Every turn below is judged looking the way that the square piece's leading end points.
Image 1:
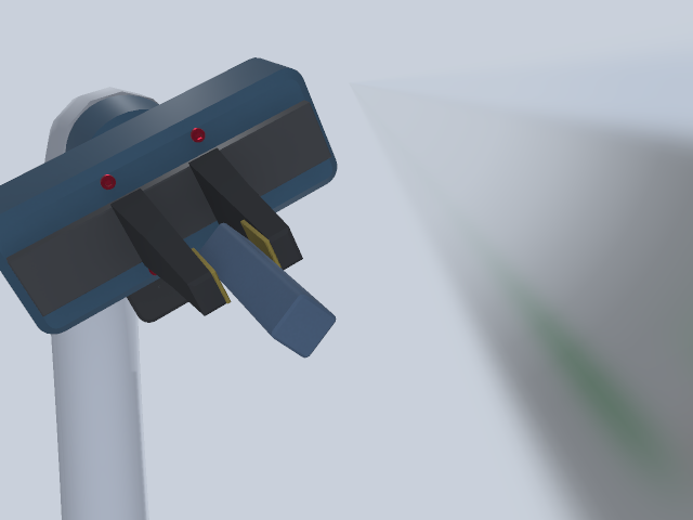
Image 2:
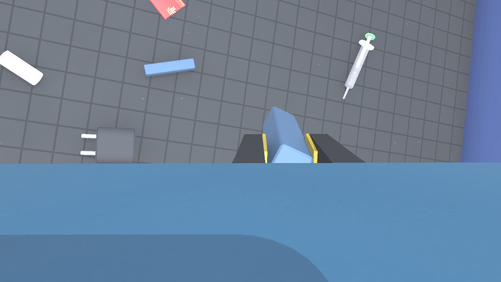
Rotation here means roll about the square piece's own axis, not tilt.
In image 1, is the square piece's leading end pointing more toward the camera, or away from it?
toward

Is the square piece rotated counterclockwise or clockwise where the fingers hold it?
clockwise

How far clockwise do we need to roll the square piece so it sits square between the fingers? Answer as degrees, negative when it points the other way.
-26
